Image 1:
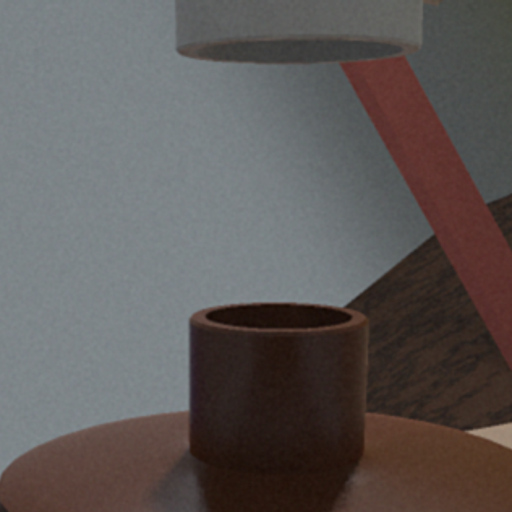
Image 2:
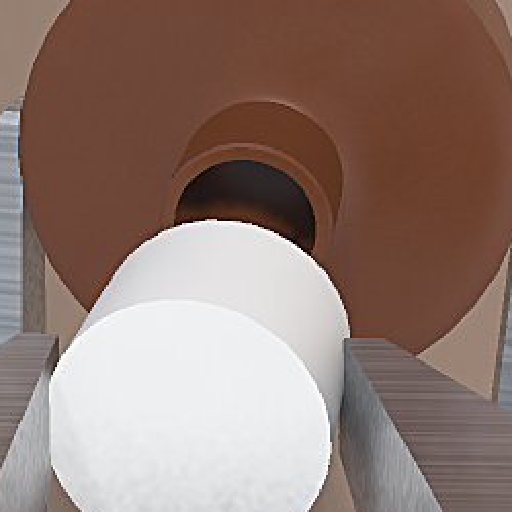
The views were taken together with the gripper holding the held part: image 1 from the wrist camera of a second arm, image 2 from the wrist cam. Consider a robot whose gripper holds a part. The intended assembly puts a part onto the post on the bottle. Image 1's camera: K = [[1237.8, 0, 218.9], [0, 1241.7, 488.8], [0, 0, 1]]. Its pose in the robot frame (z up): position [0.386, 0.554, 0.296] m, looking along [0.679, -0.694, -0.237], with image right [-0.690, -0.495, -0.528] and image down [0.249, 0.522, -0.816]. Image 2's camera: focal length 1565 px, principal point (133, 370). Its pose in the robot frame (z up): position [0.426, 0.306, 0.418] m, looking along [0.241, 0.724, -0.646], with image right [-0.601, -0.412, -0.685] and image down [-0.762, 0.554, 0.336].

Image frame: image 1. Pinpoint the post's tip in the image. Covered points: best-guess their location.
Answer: (278, 316)

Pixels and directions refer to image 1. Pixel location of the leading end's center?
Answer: (297, 52)

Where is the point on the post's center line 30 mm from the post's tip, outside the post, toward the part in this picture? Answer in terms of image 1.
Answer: (282, 55)

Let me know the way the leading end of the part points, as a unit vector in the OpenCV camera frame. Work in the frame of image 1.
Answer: [0.01, 0.97, 0.23]

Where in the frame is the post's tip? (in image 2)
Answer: (244, 227)

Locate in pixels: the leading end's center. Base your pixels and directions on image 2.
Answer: (223, 341)

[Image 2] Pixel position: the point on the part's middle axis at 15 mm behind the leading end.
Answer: (200, 397)

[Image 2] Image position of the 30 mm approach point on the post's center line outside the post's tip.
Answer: (208, 332)

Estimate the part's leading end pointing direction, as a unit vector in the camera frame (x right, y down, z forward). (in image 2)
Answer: [0.21, -0.40, 0.89]

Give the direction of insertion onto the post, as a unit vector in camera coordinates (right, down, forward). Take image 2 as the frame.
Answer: [0.20, -0.46, 0.86]

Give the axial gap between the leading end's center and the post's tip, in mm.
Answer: 30

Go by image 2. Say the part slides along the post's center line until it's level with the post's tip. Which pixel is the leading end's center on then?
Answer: (258, 233)

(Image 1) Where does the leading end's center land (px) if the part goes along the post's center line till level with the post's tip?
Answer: (292, 317)

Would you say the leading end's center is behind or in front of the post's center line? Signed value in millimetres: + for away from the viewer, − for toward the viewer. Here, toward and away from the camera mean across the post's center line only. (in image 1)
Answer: -1

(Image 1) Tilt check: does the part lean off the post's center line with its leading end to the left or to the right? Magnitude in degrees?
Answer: 0.7° right

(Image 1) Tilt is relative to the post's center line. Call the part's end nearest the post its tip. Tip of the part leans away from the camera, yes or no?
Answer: No
